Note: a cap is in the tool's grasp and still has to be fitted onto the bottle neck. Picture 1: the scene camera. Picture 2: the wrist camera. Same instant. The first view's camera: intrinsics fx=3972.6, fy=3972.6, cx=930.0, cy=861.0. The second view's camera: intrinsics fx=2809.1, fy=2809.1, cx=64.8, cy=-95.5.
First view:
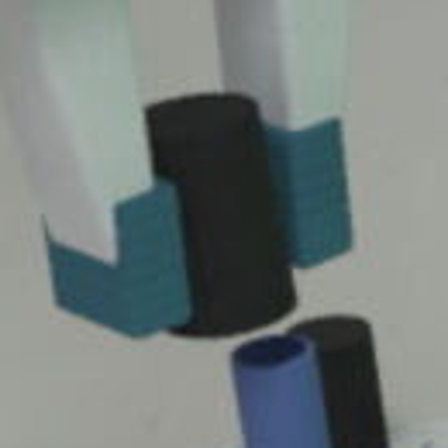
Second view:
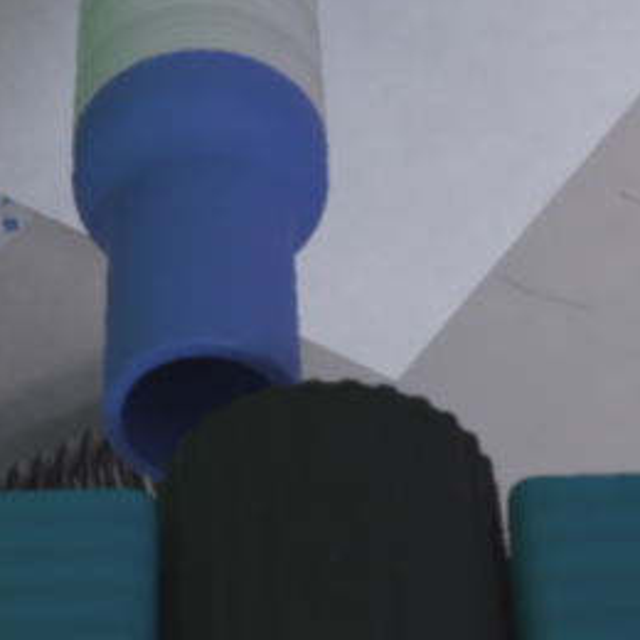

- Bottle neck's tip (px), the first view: (271, 350)
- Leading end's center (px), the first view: (229, 313)
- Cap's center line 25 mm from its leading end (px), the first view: (190, 125)
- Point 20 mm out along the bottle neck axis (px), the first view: (247, 205)
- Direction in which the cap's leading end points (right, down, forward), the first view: [0.11, 0.87, 0.48]
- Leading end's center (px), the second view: (326, 500)
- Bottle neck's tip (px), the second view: (202, 418)
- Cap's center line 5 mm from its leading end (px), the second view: (331, 574)
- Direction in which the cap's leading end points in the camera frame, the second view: [0.03, -0.58, 0.81]
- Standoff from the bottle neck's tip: 7.8 mm
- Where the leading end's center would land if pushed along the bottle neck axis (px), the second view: (320, 398)
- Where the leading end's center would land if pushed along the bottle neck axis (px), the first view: (239, 369)
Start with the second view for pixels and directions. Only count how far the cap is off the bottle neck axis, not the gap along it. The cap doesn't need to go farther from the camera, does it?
Yes, it does.
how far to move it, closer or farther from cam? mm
farther, 1.3 mm
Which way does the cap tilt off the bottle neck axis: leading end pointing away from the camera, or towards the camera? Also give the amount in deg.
Towards, 4°
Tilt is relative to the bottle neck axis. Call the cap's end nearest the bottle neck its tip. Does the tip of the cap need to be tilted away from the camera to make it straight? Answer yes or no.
yes
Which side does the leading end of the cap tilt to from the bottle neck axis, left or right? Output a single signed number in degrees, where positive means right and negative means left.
0
